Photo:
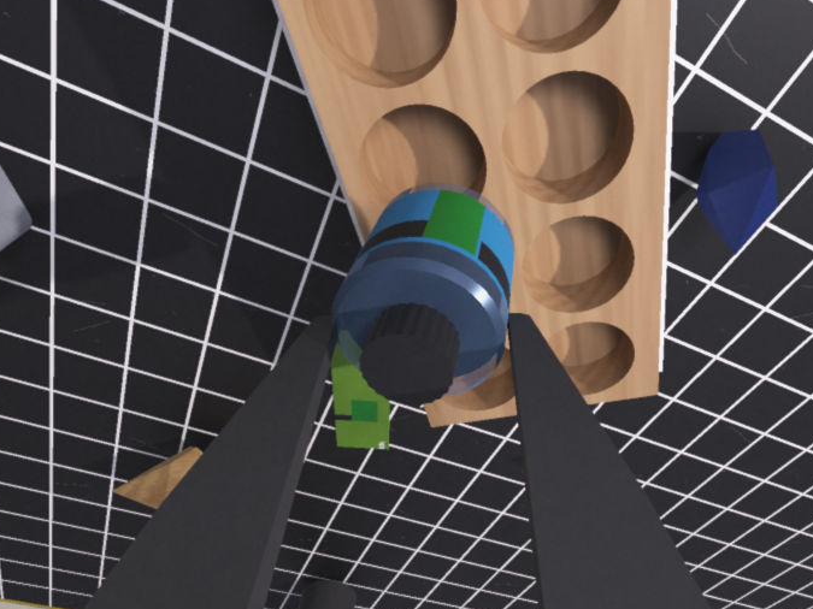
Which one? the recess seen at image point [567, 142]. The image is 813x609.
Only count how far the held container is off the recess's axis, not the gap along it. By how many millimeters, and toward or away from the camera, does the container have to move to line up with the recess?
11.0 mm toward the camera.
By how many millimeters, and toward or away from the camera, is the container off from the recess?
11.0 mm away from the camera.
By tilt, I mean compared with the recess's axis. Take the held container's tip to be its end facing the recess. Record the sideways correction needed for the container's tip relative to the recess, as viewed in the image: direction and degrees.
Left, 7°
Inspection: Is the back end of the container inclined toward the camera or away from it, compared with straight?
The back end is inclined 2° toward the camera.
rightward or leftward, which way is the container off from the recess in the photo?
leftward
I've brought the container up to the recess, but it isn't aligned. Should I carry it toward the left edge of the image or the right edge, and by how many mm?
The right edge, 45.2 mm
